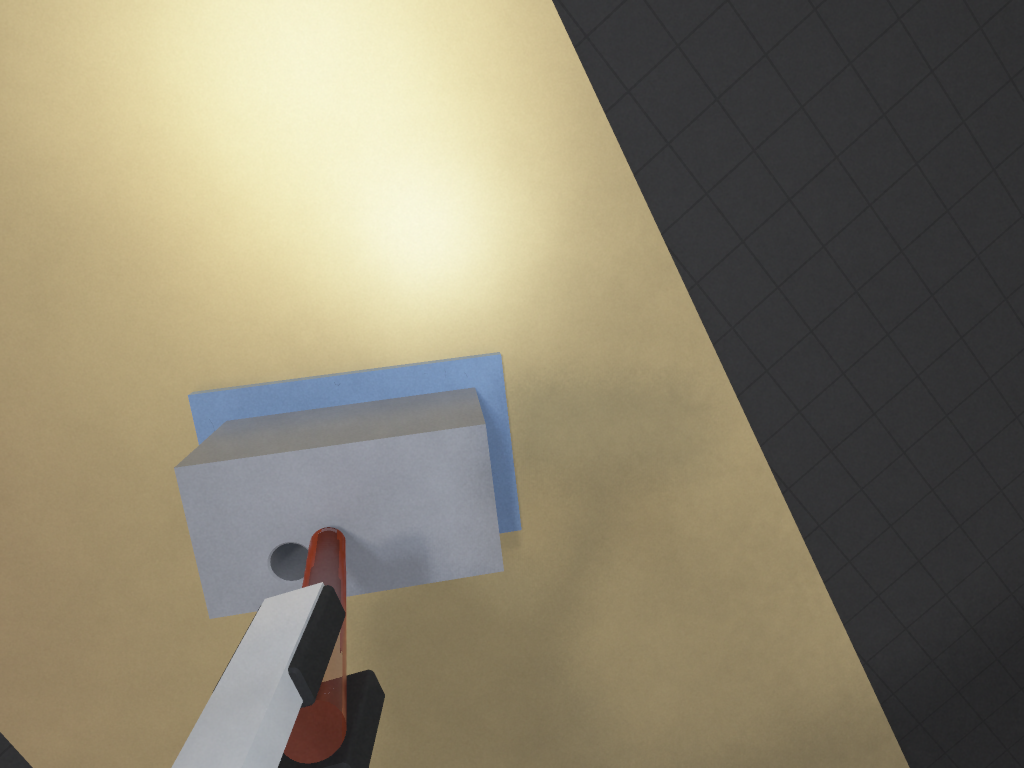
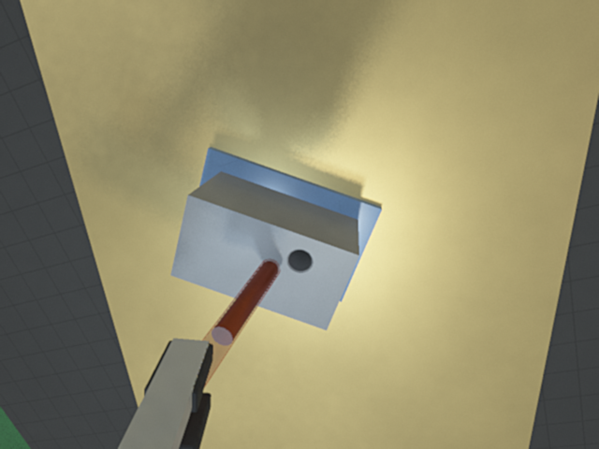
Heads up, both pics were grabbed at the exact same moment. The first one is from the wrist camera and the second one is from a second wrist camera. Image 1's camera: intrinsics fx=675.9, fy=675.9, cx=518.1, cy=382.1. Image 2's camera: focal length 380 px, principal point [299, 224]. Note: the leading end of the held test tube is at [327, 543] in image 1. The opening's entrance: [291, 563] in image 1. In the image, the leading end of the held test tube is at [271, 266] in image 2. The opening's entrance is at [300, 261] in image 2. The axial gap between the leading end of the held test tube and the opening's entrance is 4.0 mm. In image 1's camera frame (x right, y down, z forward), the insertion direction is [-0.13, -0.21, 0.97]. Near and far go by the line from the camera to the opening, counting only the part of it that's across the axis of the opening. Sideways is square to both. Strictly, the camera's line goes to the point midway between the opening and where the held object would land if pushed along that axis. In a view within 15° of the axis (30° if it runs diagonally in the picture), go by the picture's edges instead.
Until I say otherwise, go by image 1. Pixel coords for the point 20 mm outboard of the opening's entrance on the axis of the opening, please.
[275, 599]

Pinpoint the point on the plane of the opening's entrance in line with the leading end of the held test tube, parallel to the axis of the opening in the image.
[329, 537]

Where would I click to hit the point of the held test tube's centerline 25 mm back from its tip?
[325, 575]

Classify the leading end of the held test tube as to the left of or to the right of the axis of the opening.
right

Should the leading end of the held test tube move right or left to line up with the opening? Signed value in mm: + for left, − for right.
+8

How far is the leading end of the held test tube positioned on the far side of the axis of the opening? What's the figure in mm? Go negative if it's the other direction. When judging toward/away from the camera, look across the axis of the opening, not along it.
-11

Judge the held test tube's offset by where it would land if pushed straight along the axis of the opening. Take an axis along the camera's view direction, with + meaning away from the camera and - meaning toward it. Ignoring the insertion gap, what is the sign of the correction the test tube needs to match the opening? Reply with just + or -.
+

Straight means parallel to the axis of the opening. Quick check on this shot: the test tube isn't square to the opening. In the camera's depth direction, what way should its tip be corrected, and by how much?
Toward the camera, 9.2°

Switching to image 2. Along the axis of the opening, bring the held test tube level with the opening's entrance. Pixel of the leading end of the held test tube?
[273, 263]

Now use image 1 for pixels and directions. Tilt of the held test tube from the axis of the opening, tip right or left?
left

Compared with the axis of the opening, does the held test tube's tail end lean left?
no

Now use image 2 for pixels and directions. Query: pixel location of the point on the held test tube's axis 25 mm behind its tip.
[250, 296]

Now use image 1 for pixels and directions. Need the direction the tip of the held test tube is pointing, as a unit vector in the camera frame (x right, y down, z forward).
[-0.25, -0.08, 0.97]

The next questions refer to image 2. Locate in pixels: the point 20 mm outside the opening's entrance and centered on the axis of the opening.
[294, 281]

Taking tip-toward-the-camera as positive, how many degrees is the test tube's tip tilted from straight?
6.2 degrees

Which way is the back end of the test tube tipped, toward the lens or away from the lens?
Away from the lens
